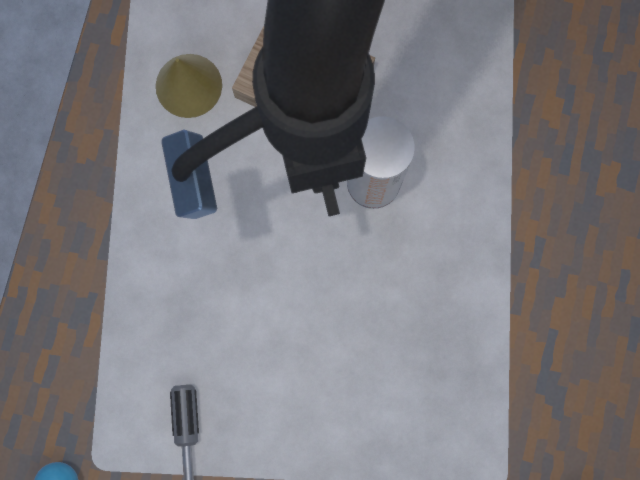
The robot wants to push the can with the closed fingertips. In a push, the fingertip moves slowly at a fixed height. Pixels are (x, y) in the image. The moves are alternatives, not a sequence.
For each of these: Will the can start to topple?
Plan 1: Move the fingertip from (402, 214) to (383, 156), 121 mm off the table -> Yes.
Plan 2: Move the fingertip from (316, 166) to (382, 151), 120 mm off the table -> Yes.
